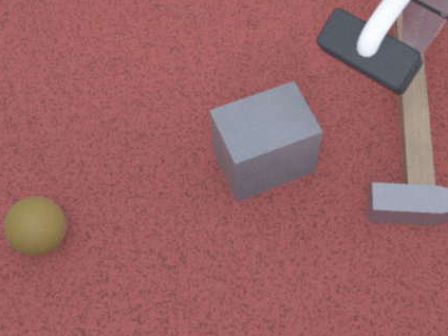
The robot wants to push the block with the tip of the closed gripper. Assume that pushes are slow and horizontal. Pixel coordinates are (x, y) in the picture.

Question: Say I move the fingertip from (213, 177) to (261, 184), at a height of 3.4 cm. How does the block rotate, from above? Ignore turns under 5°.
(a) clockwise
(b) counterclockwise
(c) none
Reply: b
